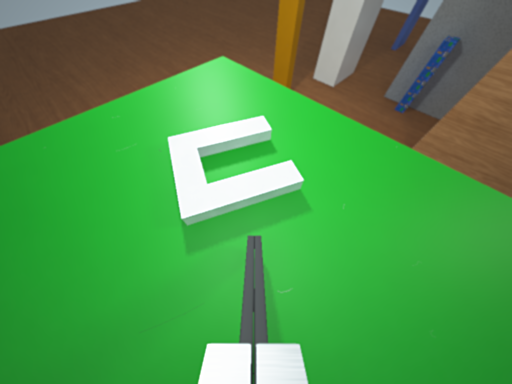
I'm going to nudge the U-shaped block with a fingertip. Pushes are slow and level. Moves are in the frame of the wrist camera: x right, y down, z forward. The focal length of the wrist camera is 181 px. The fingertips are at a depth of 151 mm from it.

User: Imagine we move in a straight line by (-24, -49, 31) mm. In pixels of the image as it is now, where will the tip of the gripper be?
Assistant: (230, 186)

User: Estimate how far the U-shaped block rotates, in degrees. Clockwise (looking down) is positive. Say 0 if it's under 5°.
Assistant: 0
